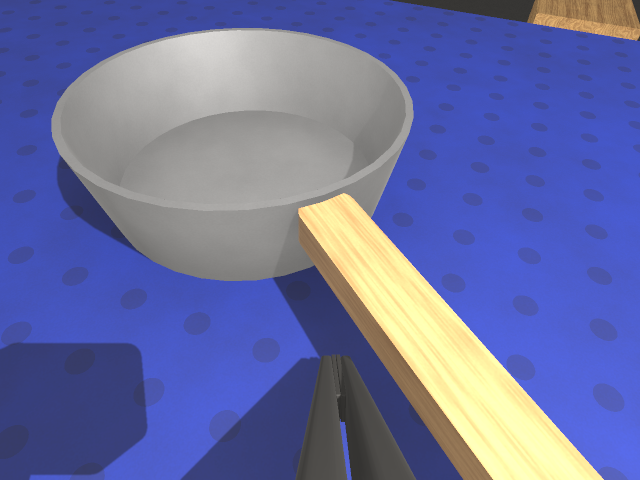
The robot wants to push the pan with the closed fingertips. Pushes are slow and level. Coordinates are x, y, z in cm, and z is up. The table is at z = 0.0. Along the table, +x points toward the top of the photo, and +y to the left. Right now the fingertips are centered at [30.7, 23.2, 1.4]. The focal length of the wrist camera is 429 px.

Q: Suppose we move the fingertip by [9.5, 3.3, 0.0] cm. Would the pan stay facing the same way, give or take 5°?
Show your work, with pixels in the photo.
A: The push goes from [335, 365] to [263, 187].
In the photo, it goes mostly up.
The center of mass is at [252, 161]. Projected to the push's height, it's at [253, 167].
The push's line passes through the center of mass.
Pushing up, through the center of mass, slides it with almost no turn.
Answer: Yes.

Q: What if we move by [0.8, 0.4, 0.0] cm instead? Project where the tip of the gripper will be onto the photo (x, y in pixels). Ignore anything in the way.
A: [324, 344]
